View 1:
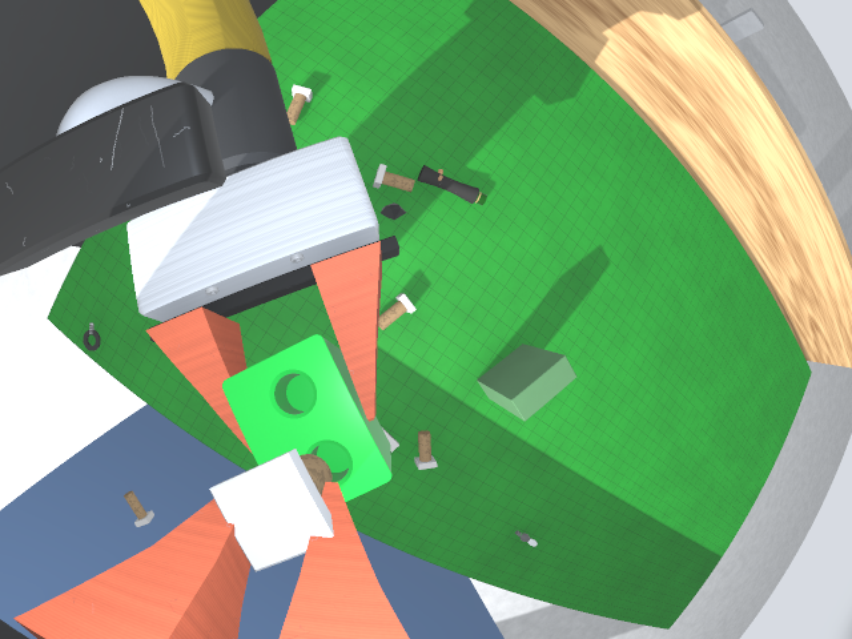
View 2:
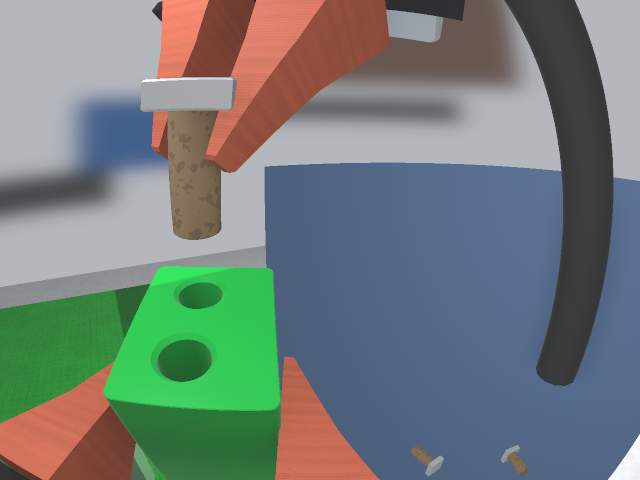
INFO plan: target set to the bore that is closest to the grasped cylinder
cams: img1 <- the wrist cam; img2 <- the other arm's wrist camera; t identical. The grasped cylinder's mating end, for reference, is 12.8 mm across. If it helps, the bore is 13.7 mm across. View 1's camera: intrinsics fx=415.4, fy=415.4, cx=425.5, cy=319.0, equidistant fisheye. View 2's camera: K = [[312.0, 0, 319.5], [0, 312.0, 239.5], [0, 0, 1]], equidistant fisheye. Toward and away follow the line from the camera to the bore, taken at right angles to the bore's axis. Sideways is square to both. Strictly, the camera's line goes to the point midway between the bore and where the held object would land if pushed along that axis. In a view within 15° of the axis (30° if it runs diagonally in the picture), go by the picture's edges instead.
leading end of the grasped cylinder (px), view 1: (309, 476)
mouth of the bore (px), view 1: (328, 464)
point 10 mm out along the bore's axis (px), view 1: (323, 470)
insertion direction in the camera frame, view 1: [-0.09, 0.15, 0.98]
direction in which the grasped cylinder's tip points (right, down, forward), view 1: [-0.06, 0.15, 0.99]
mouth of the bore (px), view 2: (199, 291)
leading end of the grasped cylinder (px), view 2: (197, 228)
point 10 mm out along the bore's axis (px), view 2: (196, 262)
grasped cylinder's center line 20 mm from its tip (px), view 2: (194, 152)
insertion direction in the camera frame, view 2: [-0.09, 0.89, 0.44]
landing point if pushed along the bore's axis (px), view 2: (204, 294)
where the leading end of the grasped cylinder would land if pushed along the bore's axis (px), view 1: (321, 462)

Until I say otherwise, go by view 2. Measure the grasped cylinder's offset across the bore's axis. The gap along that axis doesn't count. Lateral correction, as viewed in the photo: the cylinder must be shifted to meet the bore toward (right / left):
Left

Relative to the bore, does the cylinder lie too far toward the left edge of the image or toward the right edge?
It lies too far toward the right edge.

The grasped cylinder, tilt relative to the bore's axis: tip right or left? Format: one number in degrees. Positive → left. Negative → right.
1

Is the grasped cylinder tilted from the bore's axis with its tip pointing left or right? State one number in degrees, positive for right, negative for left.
-1

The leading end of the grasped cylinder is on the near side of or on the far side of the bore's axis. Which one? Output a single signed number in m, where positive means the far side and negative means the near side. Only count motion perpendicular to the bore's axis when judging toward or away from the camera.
-0.002
